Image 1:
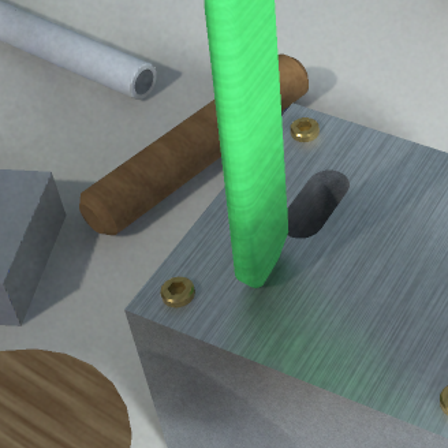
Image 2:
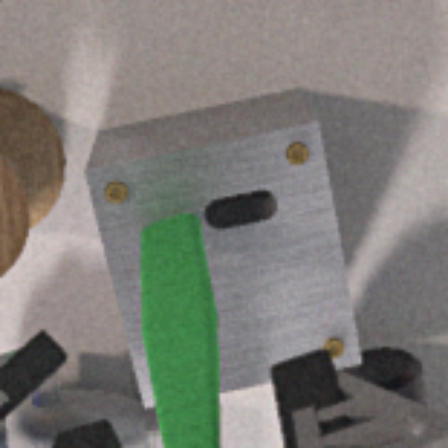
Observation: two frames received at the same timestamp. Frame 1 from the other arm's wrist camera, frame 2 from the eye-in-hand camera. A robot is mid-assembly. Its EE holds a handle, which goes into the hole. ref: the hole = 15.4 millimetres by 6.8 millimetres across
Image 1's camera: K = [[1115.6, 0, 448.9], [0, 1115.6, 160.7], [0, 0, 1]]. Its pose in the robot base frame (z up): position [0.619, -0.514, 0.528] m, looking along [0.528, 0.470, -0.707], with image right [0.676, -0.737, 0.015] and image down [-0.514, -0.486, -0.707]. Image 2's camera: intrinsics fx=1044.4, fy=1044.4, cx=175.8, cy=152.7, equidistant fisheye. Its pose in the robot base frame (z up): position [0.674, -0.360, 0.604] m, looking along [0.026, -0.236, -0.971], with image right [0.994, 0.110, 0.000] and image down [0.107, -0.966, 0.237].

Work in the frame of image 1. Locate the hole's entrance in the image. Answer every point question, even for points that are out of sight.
(315, 203)

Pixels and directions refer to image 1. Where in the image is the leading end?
(263, 269)

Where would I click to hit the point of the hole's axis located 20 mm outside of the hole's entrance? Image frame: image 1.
(305, 108)

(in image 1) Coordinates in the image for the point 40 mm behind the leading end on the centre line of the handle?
(245, 57)

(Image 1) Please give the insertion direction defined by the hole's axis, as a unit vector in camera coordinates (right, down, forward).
[-0.01, 0.71, 0.71]

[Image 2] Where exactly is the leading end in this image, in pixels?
(169, 223)

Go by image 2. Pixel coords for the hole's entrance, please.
(241, 209)

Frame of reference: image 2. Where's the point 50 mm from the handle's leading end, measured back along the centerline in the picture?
(179, 324)

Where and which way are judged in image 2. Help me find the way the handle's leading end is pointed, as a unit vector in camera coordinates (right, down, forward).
[-0.04, -0.26, 0.96]

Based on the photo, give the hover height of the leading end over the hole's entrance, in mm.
0 mm

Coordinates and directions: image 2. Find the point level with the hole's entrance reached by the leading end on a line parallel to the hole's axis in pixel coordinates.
(169, 223)

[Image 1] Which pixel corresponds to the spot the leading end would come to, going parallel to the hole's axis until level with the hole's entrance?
(263, 270)

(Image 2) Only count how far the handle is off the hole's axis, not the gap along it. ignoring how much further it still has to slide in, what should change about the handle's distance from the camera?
make it closer

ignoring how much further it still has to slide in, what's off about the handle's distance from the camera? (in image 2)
it's too far

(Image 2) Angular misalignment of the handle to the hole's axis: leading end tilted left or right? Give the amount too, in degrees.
Left, 2°

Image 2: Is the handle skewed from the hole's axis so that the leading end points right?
No

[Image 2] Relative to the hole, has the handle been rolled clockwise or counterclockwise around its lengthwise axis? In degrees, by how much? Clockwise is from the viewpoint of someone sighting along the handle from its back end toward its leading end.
Counterclockwise, 5°

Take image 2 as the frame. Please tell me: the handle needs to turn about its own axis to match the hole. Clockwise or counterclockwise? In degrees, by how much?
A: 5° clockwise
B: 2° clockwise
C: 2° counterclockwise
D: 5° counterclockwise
A

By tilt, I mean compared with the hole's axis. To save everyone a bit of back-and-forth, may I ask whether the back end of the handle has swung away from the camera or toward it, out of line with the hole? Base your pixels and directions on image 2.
Away

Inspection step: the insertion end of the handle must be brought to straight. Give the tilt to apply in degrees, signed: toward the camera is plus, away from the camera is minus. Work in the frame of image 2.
-2°
